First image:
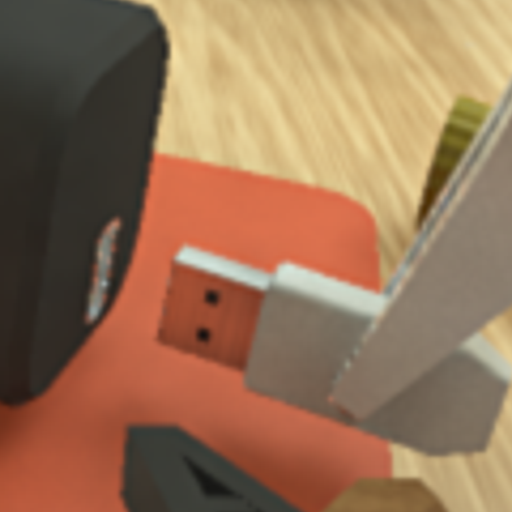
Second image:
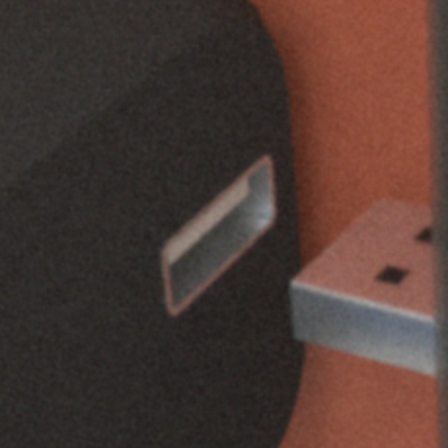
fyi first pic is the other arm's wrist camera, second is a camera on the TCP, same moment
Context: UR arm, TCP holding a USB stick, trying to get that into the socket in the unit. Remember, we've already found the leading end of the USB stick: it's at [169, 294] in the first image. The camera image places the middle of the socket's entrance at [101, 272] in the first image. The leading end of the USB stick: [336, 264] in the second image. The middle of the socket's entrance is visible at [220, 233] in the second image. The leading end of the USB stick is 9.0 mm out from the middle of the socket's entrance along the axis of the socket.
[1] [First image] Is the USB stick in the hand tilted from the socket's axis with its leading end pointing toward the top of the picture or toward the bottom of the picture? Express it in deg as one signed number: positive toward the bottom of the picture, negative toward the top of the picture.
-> 0.0
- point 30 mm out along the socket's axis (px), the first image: [330, 350]
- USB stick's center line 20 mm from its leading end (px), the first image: [323, 346]
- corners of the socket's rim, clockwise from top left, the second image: [165, 249], [266, 159], [271, 218], [172, 311]
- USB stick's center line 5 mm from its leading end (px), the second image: [403, 282]
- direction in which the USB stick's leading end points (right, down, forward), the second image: [-0.94, -0.21, 0.28]
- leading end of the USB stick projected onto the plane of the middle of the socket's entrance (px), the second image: [219, 234]
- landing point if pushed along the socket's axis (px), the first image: [101, 271]
